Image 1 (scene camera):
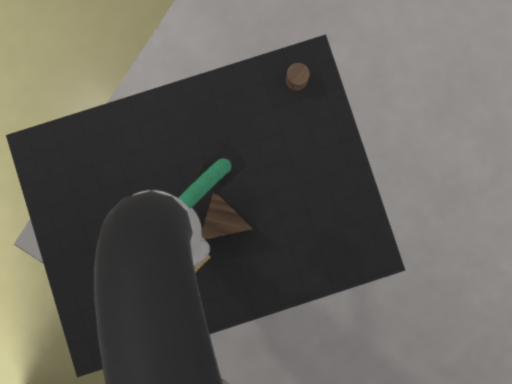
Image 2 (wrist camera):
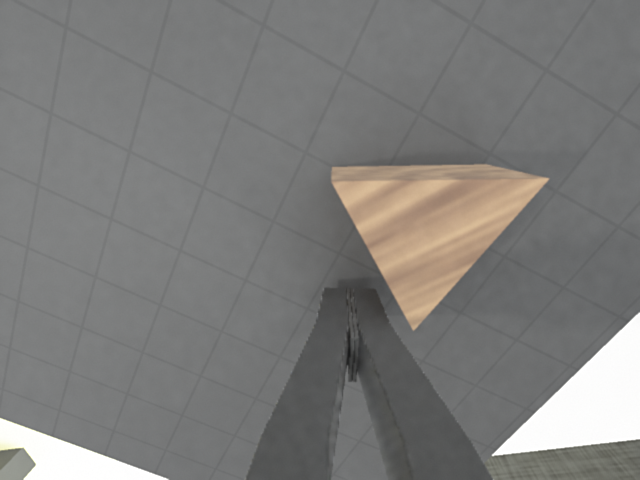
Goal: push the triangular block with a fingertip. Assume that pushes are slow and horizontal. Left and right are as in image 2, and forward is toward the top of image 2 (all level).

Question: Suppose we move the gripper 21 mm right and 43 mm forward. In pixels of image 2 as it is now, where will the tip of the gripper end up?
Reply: (408, 211)

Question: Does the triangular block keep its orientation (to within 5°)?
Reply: No
